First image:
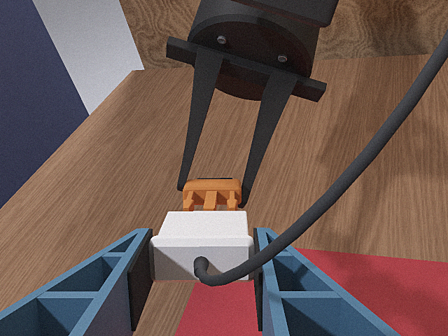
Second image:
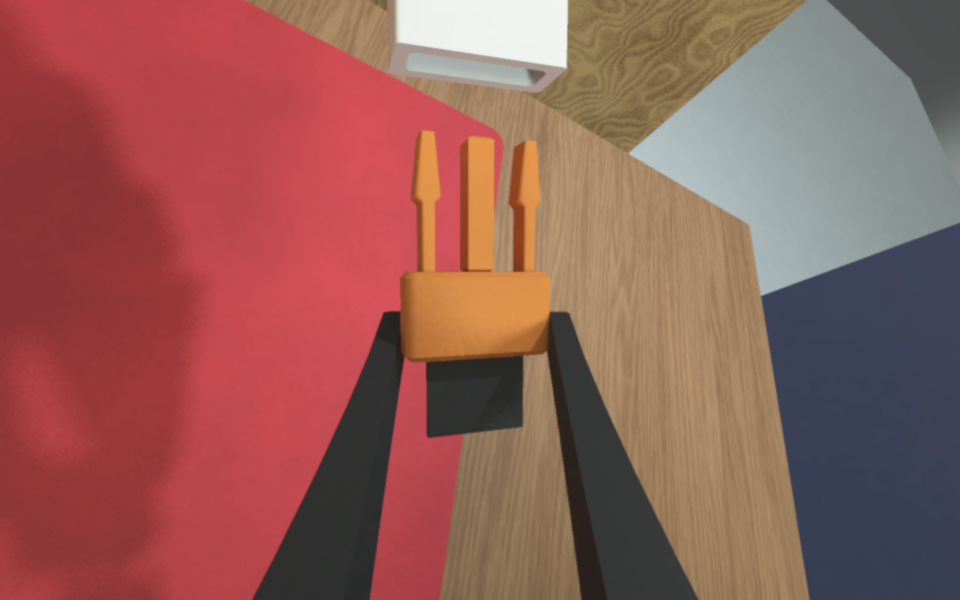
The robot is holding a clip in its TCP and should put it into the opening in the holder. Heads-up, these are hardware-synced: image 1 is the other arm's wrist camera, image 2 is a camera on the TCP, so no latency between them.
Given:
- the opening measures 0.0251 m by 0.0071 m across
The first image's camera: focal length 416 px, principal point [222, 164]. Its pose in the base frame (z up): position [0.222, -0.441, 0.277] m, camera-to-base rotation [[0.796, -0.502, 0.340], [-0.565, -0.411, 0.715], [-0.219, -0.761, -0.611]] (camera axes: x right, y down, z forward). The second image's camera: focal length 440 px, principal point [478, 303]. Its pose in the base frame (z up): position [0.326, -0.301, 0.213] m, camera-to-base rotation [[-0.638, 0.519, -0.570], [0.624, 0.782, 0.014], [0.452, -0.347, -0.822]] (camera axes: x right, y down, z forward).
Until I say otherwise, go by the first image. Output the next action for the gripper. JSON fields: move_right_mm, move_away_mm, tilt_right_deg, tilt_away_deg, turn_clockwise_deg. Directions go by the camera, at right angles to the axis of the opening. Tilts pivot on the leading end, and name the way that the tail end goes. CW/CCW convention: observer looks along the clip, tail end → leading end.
{"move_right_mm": 0.0, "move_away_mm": 0.2, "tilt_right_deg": 0, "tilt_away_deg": 0, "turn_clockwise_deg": 0}
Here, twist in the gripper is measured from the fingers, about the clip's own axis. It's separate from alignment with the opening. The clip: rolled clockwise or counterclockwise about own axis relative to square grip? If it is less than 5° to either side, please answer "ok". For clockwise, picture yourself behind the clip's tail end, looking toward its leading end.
Clockwise
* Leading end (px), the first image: [209, 214]
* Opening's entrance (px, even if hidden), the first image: [207, 226]
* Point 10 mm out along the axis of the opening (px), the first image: [208, 216]
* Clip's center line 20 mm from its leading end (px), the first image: [211, 199]
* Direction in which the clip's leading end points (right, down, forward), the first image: [-0.02, 0.23, -0.97]
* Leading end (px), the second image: [476, 140]
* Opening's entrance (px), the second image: [476, 70]
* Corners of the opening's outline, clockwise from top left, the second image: [409, 51], [548, 71], [532, 86], [403, 69]
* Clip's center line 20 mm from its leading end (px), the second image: [476, 251]
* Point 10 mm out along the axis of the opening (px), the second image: [476, 128]
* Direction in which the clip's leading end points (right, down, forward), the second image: [0.00, -1.00, -0.09]
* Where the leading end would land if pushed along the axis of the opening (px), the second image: [476, 70]
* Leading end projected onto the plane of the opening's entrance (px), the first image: [207, 225]
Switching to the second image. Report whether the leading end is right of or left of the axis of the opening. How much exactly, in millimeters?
0.1 mm right
